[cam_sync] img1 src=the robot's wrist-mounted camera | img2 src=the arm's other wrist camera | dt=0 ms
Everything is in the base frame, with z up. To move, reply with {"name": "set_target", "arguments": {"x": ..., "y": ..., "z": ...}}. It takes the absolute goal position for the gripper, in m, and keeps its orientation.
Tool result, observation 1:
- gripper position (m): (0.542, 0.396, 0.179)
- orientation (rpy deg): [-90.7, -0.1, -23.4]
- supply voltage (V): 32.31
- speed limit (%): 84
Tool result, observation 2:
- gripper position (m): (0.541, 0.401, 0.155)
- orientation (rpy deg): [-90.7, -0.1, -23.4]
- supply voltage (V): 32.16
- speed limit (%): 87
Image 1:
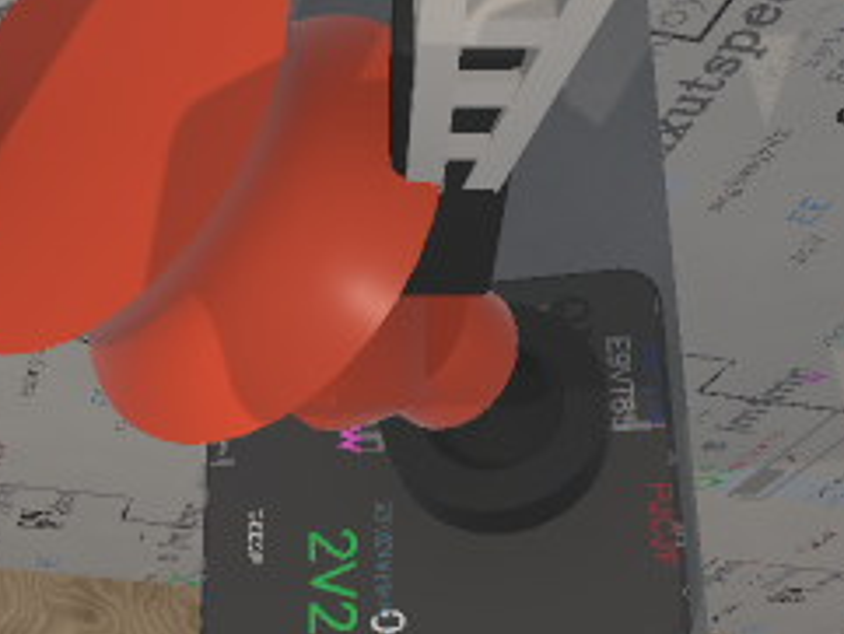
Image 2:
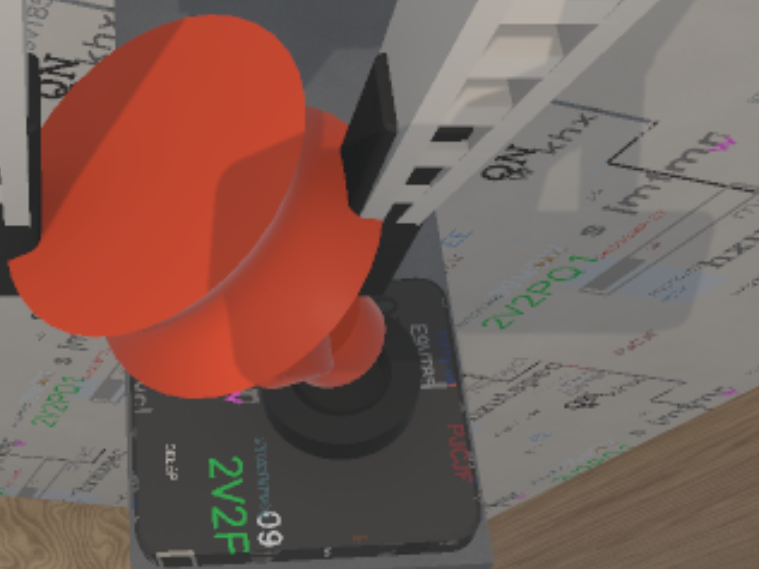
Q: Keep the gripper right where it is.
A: {"name": "set_target", "arguments": {"x": 0.541, "y": 0.401, "z": 0.155}}
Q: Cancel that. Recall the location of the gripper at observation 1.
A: (0.542, 0.396, 0.179)
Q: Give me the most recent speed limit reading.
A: 87%
